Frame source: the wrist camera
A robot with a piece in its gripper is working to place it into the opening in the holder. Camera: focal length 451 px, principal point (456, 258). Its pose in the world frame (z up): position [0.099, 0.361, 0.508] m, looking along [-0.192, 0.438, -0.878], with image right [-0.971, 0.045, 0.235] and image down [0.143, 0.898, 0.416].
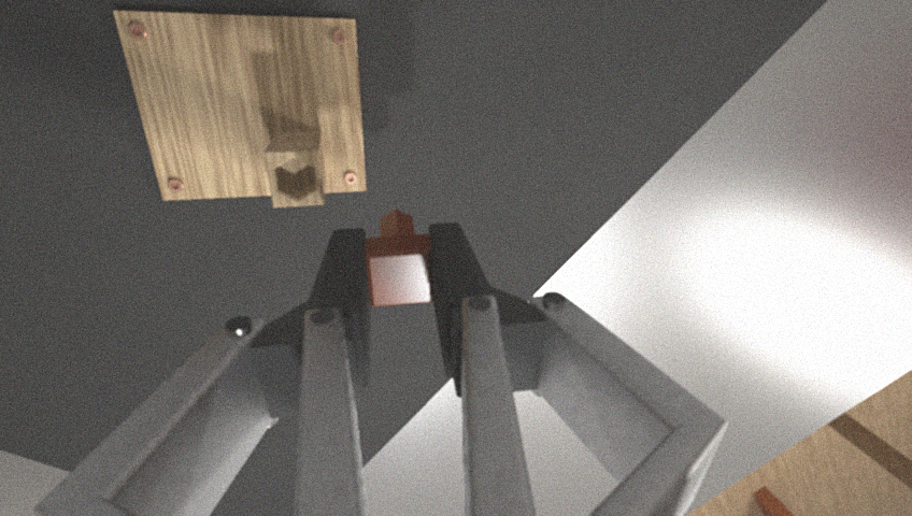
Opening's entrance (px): (295, 179)
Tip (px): (396, 225)
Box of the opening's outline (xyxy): [274, 159, 315, 198]
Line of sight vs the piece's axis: 26 deg
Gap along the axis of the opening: 0.30 cm
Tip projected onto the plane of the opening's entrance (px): (395, 222)
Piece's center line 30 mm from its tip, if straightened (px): (410, 265)

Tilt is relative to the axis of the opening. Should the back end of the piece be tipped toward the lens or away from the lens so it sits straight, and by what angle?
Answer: Toward the lens, 5°

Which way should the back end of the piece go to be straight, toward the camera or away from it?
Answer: Toward the camera, by 5°.

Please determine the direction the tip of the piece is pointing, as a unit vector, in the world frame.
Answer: [-0.10, -0.09, -0.99]

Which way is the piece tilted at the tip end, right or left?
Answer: Right

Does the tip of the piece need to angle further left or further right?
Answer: Further left

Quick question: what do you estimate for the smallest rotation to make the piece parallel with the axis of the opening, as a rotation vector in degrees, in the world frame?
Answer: [5, -6, 0]

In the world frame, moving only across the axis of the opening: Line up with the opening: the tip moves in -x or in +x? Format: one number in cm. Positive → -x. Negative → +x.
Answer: -2.86

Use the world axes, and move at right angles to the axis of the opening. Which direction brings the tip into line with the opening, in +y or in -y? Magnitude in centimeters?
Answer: -y, 1.79 cm

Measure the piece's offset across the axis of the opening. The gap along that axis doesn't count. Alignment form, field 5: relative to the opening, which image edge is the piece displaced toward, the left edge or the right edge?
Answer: Right edge

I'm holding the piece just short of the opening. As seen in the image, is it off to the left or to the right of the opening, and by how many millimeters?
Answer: To the right, 29.8 mm

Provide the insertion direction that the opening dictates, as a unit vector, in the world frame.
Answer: [0.00, 0.00, -1.00]

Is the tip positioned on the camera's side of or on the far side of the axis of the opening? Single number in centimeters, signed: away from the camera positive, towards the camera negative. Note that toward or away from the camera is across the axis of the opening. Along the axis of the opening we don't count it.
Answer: 1.58

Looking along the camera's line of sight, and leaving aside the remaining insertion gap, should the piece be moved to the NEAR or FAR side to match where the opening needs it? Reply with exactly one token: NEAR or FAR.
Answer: NEAR
